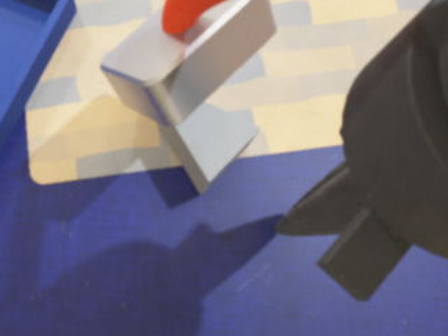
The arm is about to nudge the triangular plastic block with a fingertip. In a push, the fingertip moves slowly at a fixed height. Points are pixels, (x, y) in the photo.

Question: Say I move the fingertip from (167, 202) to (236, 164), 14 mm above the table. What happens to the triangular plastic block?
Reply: It slides, and turns counterclockwise by about 50° (seen from above).
